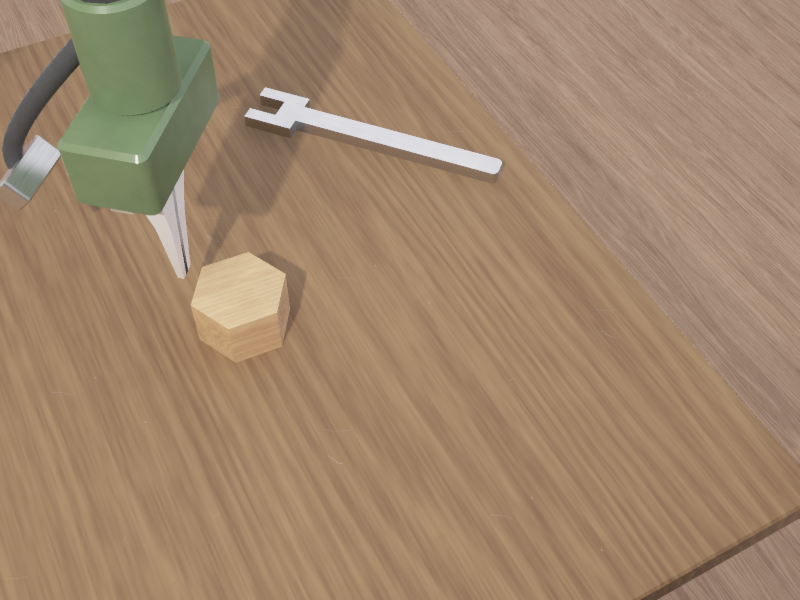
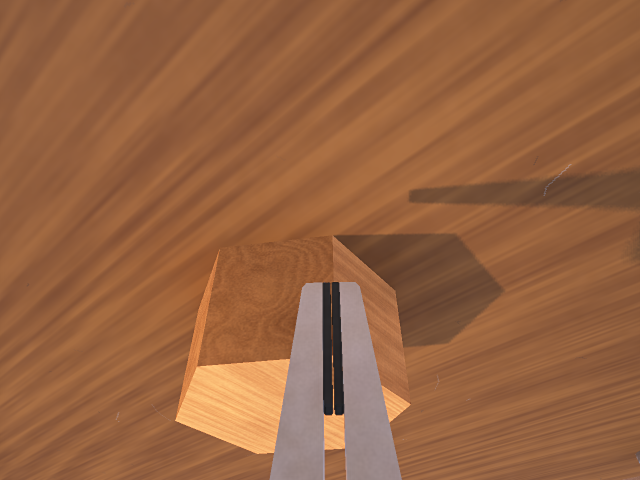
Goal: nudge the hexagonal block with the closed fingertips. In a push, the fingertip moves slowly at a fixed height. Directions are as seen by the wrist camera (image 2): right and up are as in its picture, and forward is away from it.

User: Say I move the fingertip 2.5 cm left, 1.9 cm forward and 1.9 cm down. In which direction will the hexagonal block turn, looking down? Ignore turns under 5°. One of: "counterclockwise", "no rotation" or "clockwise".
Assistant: counterclockwise

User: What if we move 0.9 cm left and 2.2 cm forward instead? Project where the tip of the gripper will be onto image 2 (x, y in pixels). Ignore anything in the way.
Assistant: [300, 281]

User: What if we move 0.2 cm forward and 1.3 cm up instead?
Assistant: [330, 235]

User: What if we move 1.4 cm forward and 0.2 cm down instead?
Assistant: [329, 288]

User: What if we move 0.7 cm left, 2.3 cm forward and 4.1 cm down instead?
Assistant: [306, 414]

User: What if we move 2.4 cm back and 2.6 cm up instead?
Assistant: [333, 170]

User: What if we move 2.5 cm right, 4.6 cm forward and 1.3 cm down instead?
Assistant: [398, 311]
